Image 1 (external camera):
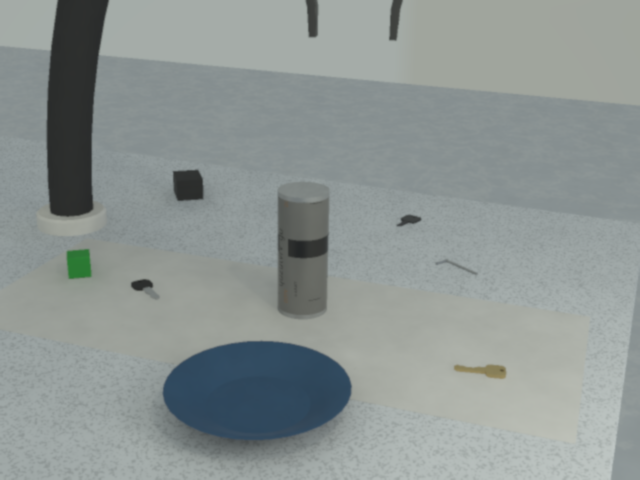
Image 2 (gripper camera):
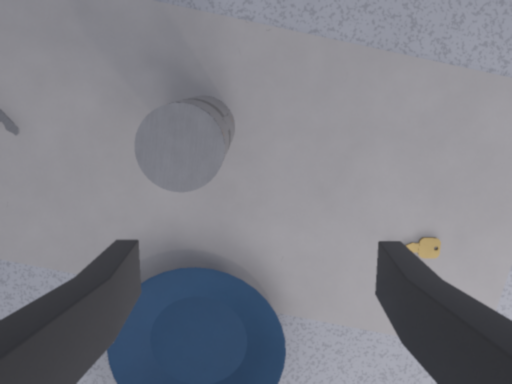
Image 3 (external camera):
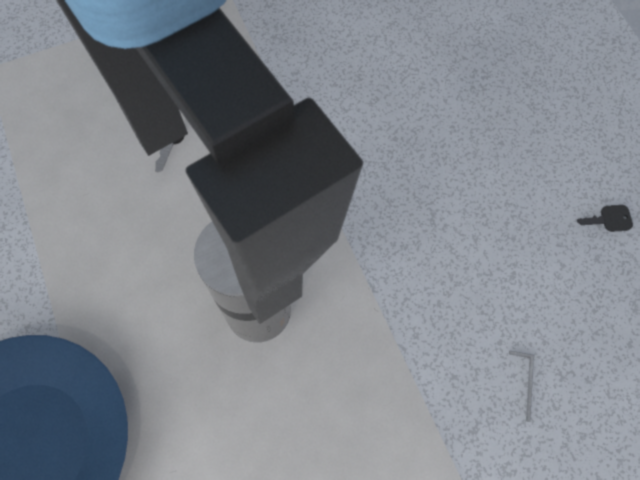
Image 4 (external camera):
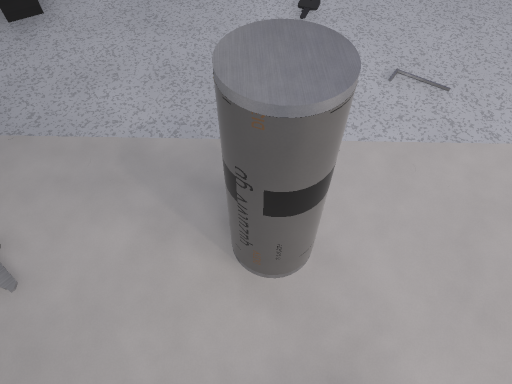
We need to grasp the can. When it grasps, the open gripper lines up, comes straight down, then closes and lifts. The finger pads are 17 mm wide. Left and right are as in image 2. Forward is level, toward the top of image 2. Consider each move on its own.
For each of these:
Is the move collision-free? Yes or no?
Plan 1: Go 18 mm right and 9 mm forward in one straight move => Yes
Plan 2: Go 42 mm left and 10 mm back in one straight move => Yes
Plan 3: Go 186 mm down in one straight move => No
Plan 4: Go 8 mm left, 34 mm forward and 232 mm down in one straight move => No
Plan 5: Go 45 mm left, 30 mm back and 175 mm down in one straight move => Yes
